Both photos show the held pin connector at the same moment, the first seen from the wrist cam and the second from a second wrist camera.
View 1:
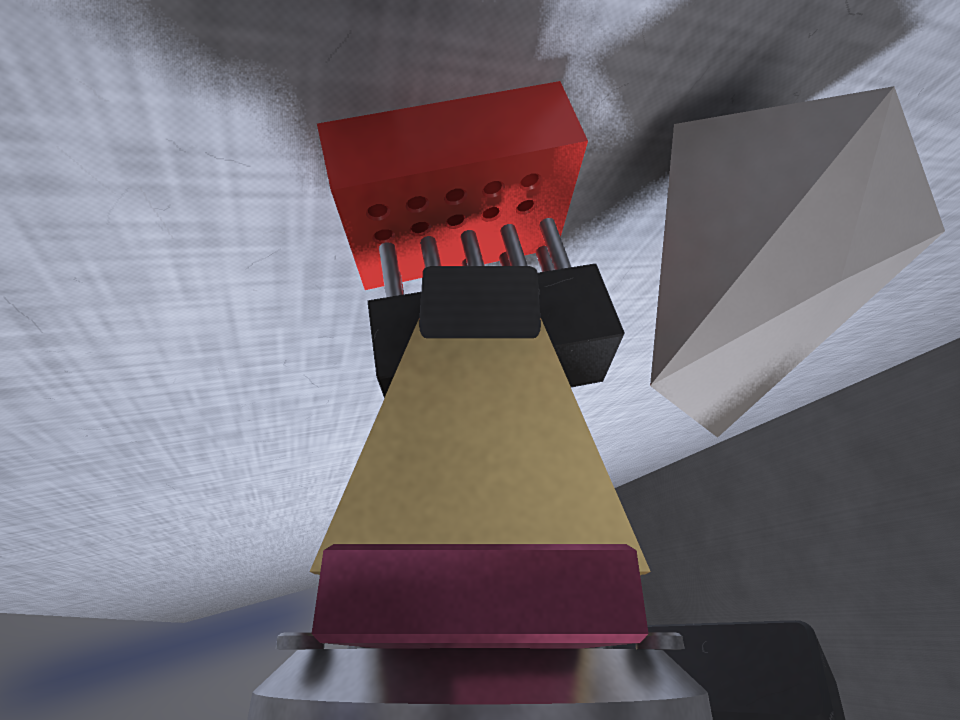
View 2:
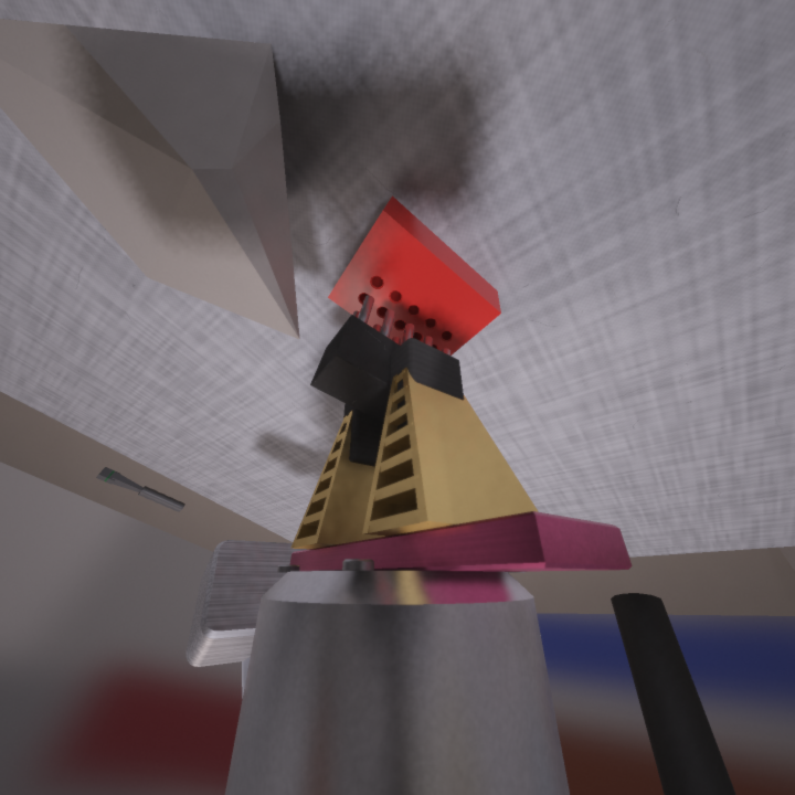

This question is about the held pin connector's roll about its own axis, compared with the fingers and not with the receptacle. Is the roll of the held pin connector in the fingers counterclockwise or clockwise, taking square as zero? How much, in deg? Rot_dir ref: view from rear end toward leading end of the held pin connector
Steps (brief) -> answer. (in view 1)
Across its leading end, its midline runs from (382, 262) to (551, 236)
Square in the fingers, that would run from (382, 262) to (551, 236)
So it's rolled about 0°
=> 0 deg
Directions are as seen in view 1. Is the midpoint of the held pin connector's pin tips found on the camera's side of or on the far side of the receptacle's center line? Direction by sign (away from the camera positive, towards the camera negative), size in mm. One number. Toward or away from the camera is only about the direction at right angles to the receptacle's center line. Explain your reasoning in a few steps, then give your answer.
View 1: leading end at (468, 249), receptacle at (456, 209)
View 2: leading end at (403, 333), receptacle at (406, 318)
Let g be the gap along the axis, d the offset away from view 1's camera, and s the offset to the right in view 1
s ≈ 0.0 mm
In view 1 it looks 8.2 mm out along the axis: 0.79 g + 0.61 d = 8.2
In view 2 it looks 5.3 mm out along the axis: 0.52 g - 0.82 d - 0.22 s = 5.3
Solving: g = 10.3 mm, d = 0.1 mm
=> +0.1
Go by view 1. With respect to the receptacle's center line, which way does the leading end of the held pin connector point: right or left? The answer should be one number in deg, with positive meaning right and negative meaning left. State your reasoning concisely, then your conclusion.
Leading end at (468, 249)
10 mm back along its center line: (478, 287)
If it were straight, that would be at (481, 290)
The difference has a component of 2.3 px left
At about 5.12 px/mm, that's 2.3 / 5.12 = 0.4 mm
Its rear end leans asin(0.4 / 10) = 2° that way, so its leading end points right
=> +2
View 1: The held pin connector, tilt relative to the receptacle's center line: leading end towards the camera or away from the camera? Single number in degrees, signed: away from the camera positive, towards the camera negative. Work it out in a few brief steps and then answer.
If it were straight, the held pin connector would be seen about 57° from end-on
It's seen about 49° from end-on
Its rear end leans 57 - 49 = 8° towards the camera, so its leading end points away from the camera
=> +8
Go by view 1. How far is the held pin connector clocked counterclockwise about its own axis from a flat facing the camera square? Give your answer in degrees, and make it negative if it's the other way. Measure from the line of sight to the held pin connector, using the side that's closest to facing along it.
-9
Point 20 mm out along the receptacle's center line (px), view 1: (481, 289)
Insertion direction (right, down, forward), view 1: [-0.27, -0.89, 0.37]
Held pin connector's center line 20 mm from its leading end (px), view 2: (392, 377)
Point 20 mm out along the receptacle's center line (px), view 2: (398, 350)
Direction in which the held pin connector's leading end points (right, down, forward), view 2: [0.17, -0.79, 0.59]
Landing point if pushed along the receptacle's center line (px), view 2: (406, 318)
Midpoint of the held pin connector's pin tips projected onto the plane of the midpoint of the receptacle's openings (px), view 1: (456, 209)
